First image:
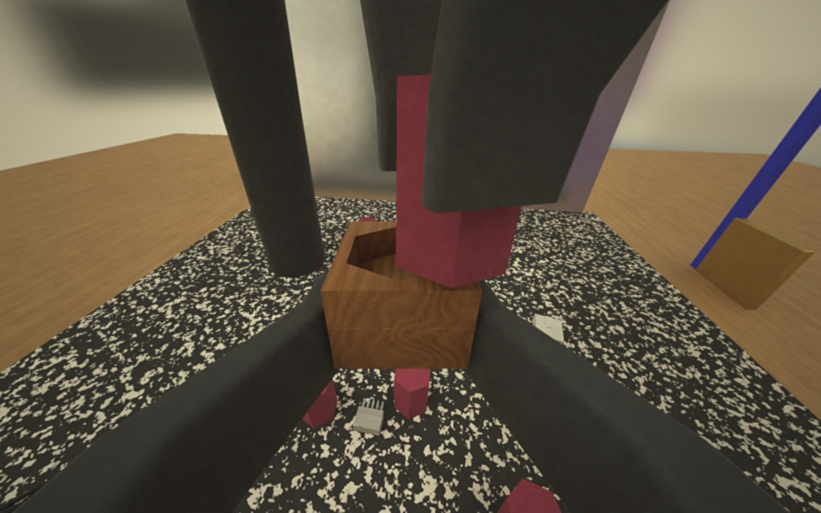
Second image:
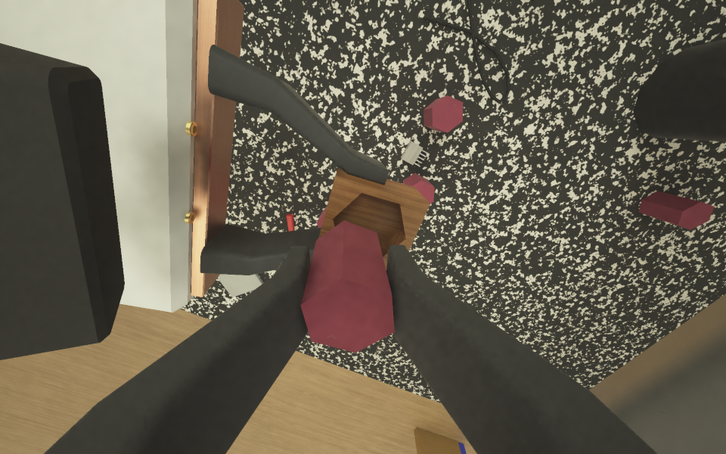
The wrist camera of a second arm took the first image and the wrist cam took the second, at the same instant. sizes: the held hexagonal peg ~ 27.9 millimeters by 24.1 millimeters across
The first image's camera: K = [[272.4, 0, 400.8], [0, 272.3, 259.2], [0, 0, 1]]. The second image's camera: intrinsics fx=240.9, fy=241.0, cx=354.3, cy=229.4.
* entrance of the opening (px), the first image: (401,248)
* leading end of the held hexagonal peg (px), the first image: (448,255)
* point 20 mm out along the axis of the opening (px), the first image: (401,170)
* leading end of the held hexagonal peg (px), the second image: (348,251)
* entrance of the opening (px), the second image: (369,229)
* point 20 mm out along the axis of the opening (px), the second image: (373,255)
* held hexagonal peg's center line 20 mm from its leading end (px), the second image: (349,282)
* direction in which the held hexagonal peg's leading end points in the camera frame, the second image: [-0.03, -0.44, 0.90]
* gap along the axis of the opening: 0.8 mm
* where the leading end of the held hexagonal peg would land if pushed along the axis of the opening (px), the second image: (348,250)
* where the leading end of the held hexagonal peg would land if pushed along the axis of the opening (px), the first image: (448,258)
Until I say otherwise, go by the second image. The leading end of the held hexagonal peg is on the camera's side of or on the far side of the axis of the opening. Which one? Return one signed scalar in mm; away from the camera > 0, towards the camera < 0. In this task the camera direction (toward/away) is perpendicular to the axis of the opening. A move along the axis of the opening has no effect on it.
9.0
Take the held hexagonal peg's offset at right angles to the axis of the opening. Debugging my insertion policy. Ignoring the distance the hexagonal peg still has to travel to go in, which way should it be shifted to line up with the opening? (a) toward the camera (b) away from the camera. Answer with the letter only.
a
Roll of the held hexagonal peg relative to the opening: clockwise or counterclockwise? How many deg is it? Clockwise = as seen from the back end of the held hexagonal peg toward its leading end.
clockwise, 6 degrees
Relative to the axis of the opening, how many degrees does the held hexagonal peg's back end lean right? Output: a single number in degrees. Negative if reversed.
1
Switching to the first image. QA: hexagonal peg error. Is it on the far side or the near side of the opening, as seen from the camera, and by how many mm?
Near side, 4.1 mm
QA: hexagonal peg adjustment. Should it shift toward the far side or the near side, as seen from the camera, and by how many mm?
Far side, 4.1 mm
